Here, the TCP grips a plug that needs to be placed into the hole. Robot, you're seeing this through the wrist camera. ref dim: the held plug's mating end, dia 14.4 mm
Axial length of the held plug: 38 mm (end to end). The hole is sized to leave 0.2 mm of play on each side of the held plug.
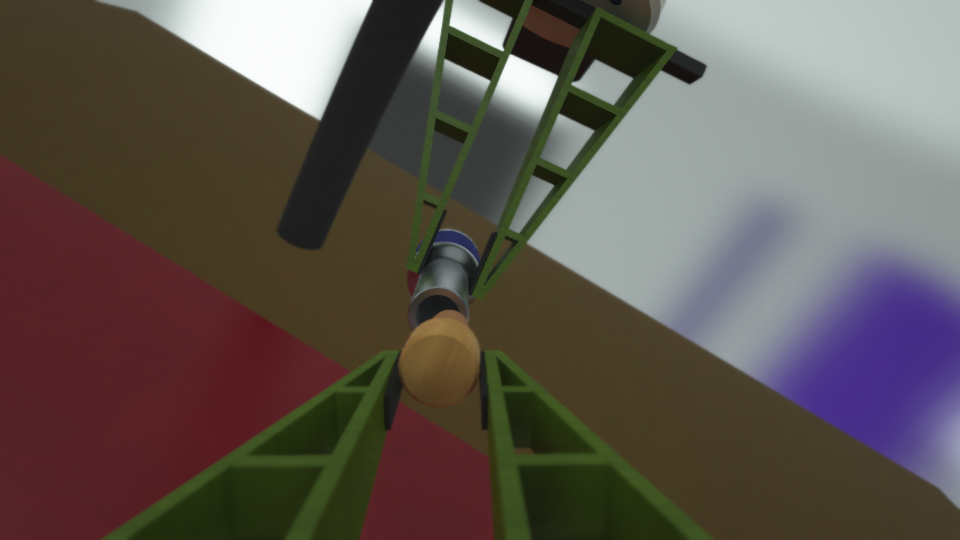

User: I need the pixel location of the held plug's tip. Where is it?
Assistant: [449, 328]
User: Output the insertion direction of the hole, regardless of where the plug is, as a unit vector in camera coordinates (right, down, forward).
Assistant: [-0.02, -0.26, 0.97]
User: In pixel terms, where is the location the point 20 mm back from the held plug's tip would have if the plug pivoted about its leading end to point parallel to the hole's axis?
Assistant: [446, 354]
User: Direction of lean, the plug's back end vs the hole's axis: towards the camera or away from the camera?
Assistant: towards
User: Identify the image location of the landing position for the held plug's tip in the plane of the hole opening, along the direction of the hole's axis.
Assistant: [450, 321]
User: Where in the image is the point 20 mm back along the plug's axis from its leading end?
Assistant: [444, 347]
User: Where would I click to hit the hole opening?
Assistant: [438, 316]
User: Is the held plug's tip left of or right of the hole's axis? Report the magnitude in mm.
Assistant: 4.3 mm right
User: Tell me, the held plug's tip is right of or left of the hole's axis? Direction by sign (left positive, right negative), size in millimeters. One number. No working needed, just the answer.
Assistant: -4.3
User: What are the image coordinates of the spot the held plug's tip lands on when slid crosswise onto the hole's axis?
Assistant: [436, 323]
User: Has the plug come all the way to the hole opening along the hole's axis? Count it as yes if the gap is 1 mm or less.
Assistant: no
